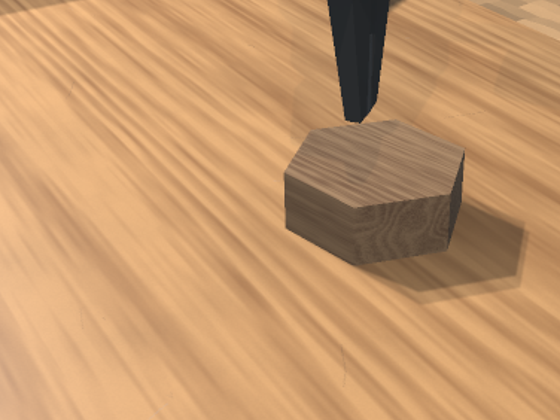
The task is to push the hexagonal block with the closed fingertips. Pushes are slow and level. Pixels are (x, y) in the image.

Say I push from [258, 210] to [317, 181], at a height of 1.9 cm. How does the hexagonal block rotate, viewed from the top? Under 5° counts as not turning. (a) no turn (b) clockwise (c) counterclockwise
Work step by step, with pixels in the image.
In the image, it goes mostly right.
The center of mass is at [376, 187]. Projected to the push's height, it's at [376, 172].
The push's line passes above the center of mass.
Pushing right, above the center of mass, turns it clockwise.
Answer: b
